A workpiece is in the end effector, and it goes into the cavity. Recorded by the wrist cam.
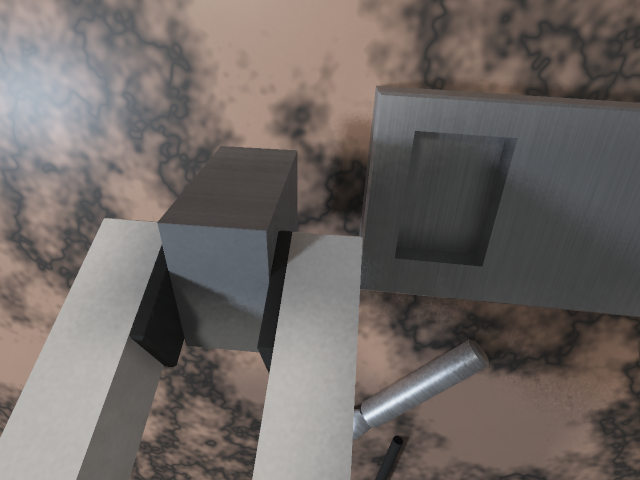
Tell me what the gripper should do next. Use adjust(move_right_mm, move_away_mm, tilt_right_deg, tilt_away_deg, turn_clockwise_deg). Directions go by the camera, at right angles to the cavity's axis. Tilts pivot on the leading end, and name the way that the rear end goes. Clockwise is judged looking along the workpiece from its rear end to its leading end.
adjust(43.9, 2.9, 0, -8, 1)
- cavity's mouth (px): (450, 203)
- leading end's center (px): (262, 203)
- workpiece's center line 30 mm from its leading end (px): (225, 287)
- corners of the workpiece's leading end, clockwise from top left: (220, 145), (297, 150), (298, 252), (232, 248)
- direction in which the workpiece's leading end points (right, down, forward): [0.10, -0.56, 0.82]
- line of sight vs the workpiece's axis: 31 degrees
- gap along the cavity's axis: 8.2 mm
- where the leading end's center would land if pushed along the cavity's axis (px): (269, 192)
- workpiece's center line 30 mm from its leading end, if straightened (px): (222, 265)
